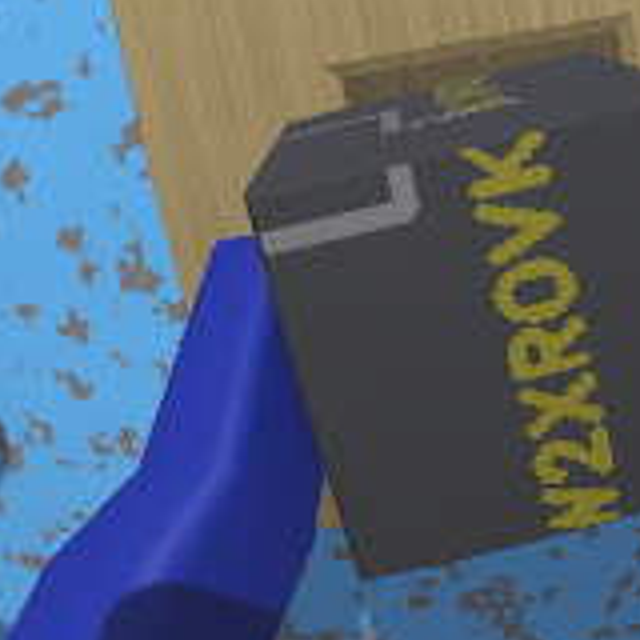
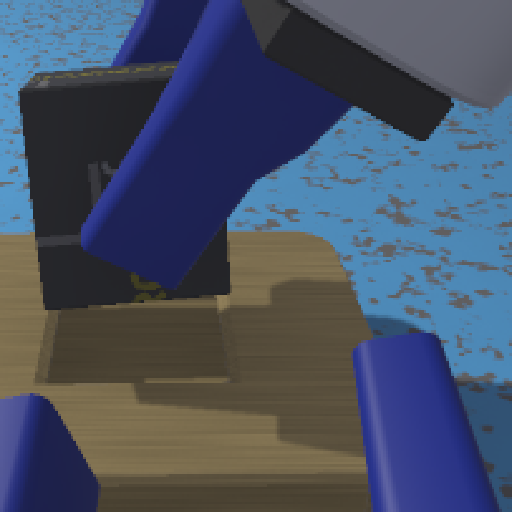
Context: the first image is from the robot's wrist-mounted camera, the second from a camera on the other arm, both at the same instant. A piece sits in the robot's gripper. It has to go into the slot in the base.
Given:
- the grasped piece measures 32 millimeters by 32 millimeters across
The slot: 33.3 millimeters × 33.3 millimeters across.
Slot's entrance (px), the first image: (501, 191)
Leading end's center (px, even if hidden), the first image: (470, 230)
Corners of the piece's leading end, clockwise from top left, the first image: (293, 125), (579, 55), (635, 325), (365, 393)
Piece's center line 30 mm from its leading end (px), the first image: (506, 320)
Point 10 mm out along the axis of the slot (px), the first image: (499, 218)
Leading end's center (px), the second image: (135, 275)
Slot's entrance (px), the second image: (138, 330)
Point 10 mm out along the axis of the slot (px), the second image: (137, 285)
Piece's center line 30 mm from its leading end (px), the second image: (121, 116)
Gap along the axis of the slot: 13.7 mm
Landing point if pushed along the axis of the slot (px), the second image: (136, 338)
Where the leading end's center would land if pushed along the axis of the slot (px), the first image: (476, 192)

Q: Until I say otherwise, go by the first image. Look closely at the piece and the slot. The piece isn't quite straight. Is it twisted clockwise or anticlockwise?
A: anticlockwise

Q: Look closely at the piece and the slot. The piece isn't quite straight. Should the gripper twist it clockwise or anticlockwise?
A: clockwise

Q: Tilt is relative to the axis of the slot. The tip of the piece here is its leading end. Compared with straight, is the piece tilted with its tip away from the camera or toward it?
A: It's tilted with its tip away from the camera.

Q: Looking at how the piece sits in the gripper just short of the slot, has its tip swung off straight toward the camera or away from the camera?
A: Its tip has swung 7° away from the camera.

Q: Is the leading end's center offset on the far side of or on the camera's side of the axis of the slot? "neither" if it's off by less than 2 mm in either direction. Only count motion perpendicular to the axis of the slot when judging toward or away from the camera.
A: neither

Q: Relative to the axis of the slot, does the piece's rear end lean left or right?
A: Right

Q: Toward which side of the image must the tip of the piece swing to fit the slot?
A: Right

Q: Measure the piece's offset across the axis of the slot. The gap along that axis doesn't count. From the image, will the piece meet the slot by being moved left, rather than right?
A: No

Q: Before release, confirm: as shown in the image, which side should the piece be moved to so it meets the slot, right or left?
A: Right
